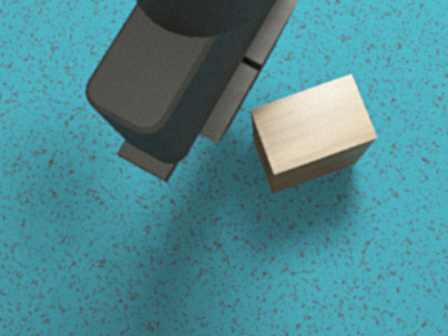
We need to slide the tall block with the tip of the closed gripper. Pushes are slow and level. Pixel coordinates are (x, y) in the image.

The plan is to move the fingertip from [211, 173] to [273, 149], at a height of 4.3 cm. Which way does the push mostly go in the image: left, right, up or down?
right

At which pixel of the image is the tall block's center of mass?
[308, 139]

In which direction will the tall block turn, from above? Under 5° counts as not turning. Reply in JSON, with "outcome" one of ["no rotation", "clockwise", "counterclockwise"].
{"outcome": "no rotation"}
